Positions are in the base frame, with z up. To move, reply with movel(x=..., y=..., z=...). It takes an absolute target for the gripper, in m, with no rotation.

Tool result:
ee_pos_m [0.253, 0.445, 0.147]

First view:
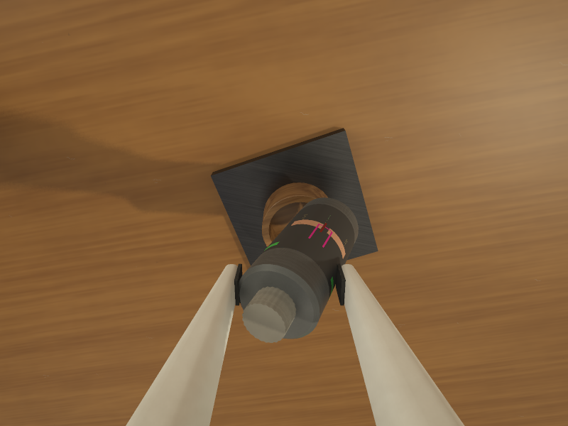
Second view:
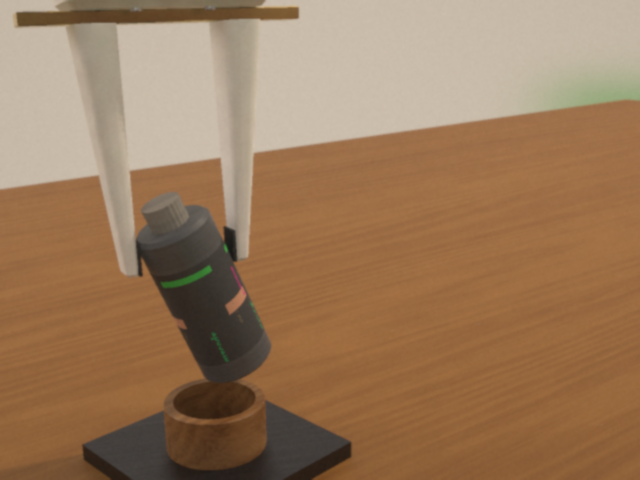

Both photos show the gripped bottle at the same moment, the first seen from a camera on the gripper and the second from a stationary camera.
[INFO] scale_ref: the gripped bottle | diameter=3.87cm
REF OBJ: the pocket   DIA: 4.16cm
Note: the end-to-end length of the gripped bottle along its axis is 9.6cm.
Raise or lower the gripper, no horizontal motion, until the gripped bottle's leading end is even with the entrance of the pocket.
movel(x=0.253, y=0.445, z=0.134)
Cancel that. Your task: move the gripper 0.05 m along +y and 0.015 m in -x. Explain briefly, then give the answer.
Now at [0.253, 0.445, 0.147]
Move by [-0.015, 0.050, 0.000]
x: 0.253 - 0.015 = 0.238
y: 0.445 + 0.050 = 0.495
z: 0.147 + 0.000 = 0.147
Answer: movel(x=0.238, y=0.495, z=0.147)
